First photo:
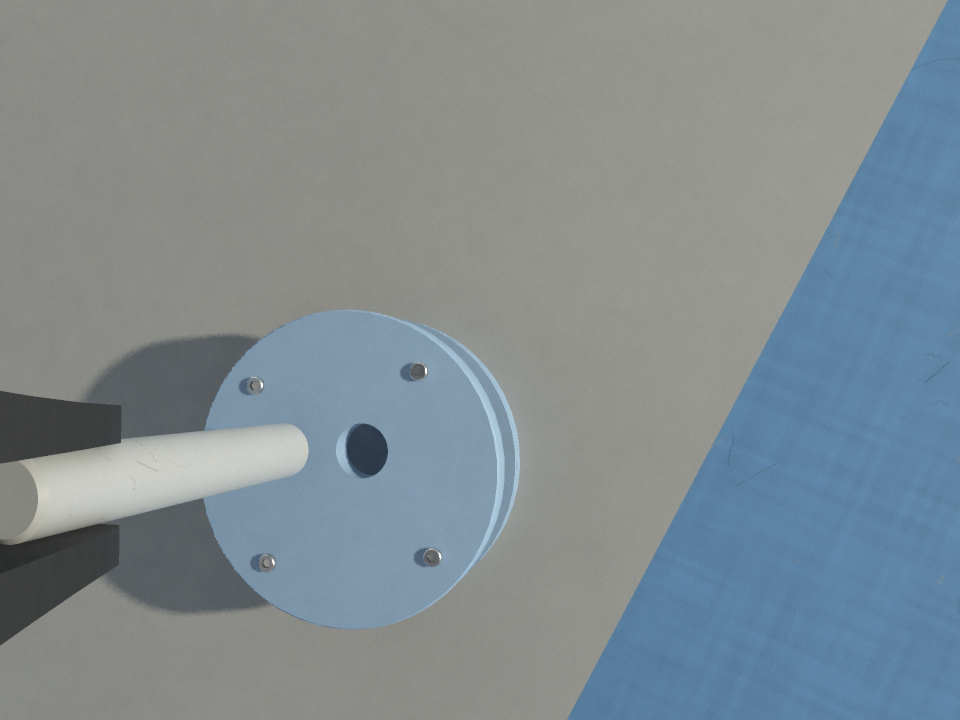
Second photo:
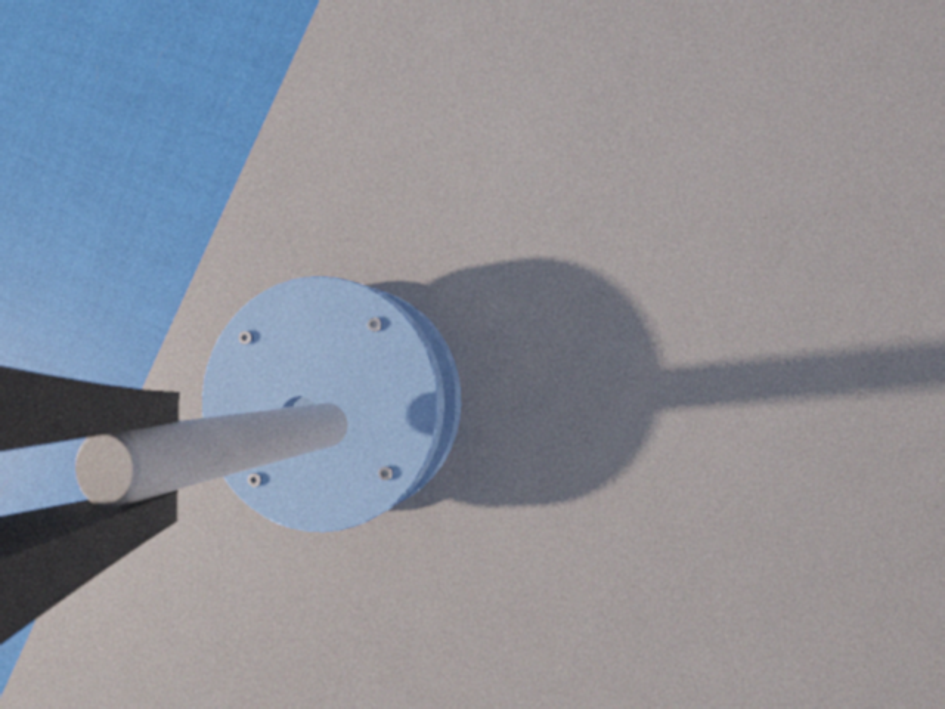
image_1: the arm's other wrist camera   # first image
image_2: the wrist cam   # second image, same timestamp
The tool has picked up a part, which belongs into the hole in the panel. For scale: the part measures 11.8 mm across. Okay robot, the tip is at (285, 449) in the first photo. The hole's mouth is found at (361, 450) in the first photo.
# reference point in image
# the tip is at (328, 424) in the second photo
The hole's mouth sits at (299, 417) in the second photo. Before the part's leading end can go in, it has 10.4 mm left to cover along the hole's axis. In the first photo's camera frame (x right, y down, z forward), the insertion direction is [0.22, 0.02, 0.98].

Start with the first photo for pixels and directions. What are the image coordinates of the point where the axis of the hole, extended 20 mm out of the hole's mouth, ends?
(326, 459)

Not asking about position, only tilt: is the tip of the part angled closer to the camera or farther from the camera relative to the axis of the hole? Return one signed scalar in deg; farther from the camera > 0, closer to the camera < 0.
0

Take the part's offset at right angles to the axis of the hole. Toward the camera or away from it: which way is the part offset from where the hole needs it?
Away

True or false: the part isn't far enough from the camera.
False

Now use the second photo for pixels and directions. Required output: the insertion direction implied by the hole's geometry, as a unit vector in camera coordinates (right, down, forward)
[0.22, 0.02, 0.98]

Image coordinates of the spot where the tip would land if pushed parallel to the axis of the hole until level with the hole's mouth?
(344, 421)

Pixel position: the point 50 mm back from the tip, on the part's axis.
(215, 447)

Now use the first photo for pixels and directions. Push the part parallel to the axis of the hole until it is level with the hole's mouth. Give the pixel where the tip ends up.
(305, 446)

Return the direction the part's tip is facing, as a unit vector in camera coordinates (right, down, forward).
[0.21, 0.03, 0.98]

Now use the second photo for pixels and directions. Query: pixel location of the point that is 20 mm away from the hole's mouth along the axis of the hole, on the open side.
(262, 423)

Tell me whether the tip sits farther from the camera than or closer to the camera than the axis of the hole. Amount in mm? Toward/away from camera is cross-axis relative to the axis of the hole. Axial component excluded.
Closer, 13.5 mm

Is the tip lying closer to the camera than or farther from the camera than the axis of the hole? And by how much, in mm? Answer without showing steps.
Closer, 13.5 mm
